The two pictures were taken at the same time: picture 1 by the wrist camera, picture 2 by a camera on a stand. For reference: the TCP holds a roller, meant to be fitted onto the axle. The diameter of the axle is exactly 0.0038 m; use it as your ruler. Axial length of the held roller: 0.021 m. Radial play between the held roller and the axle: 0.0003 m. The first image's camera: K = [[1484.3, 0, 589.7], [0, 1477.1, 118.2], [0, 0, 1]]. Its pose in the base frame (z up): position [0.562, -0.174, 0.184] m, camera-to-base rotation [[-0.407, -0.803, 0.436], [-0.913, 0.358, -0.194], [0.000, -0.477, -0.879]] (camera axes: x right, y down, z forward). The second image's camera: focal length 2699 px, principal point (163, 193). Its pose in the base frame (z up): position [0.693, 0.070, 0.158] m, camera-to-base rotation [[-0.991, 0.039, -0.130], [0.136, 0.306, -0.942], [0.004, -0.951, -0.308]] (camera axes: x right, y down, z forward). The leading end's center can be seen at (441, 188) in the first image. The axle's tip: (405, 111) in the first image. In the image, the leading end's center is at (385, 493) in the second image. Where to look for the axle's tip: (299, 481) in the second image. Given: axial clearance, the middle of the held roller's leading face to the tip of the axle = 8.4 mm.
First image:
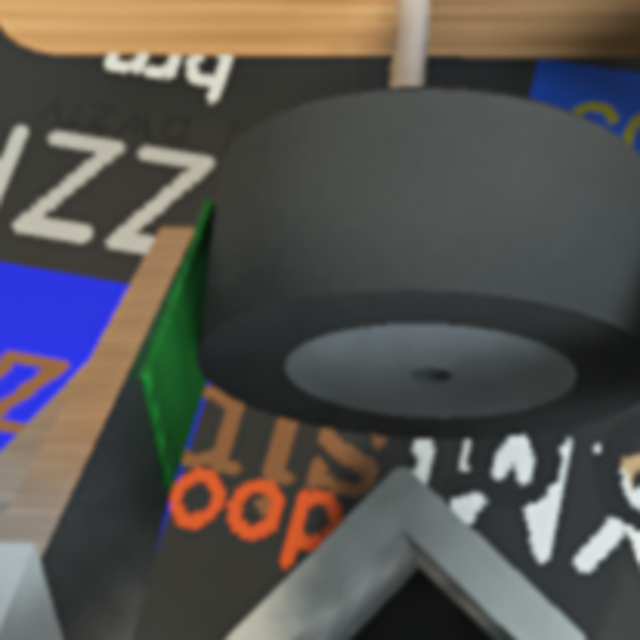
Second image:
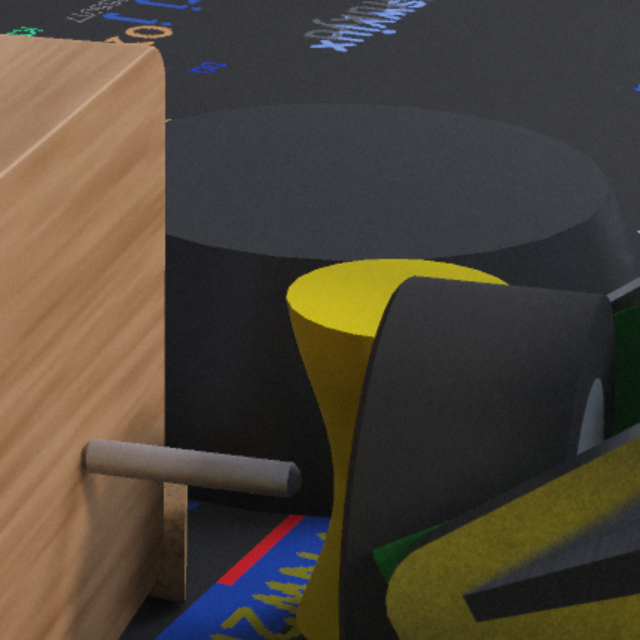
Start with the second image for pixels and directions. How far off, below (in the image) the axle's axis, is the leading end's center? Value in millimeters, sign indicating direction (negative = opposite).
+0.2
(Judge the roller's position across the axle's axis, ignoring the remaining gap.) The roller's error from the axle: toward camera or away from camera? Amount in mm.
Away from camera, 4.8 mm.
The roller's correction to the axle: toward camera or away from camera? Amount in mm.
Toward camera, 4.8 mm.
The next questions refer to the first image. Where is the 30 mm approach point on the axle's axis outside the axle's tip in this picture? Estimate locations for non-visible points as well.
(385, 371)
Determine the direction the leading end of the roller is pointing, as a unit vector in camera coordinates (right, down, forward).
[0.00, -0.88, 0.48]
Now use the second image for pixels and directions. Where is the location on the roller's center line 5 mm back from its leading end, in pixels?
(431, 499)
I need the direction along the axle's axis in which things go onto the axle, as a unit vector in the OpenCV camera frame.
[-0.96, -0.09, 0.27]
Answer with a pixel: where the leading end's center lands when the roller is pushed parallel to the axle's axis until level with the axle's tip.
(308, 484)
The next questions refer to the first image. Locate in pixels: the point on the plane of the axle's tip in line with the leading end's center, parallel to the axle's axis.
(446, 120)
